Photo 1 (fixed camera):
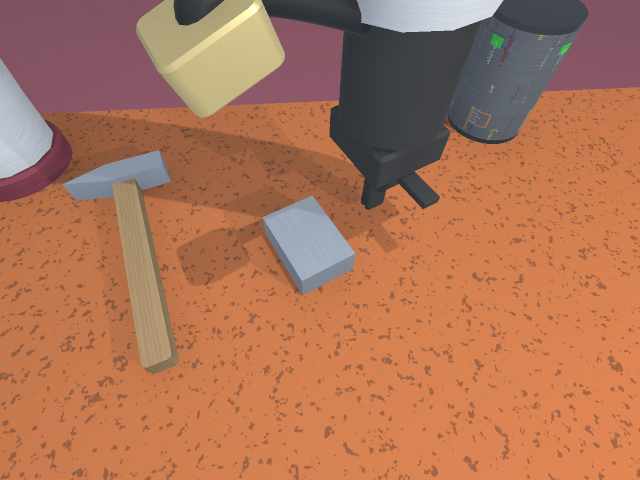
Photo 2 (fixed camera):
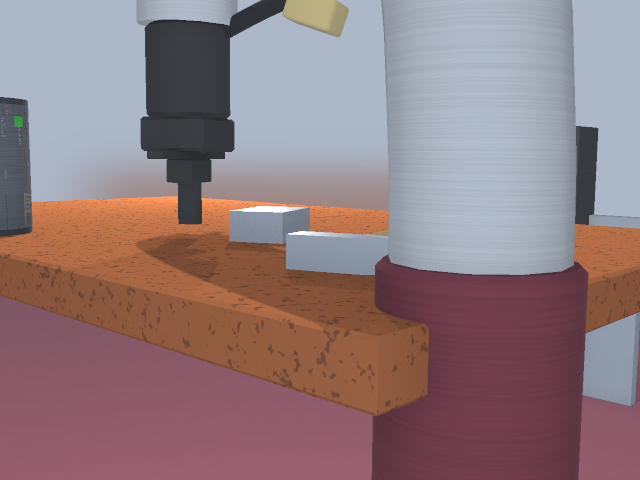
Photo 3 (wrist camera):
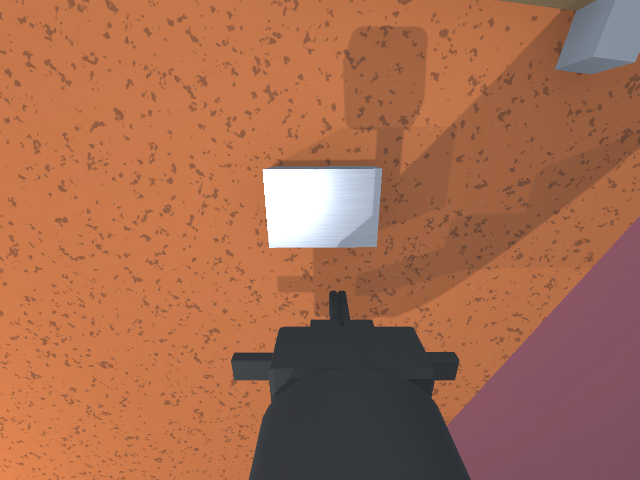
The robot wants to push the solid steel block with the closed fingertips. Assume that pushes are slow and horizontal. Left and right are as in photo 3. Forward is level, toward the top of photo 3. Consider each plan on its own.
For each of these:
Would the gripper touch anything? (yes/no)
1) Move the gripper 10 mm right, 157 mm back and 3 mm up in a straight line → yes
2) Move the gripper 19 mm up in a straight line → no
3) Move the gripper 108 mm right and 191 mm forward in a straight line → yes
